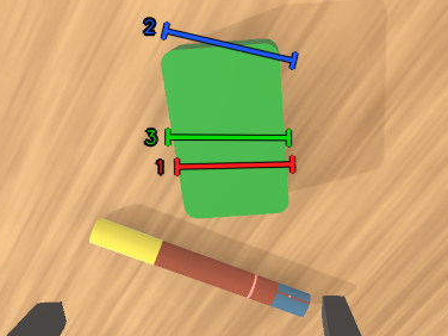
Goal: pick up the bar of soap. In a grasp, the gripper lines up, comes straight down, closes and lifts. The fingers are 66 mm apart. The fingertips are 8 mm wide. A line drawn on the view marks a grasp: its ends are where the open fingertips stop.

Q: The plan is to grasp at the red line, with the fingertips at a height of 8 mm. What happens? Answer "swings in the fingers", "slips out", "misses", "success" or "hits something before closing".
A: success
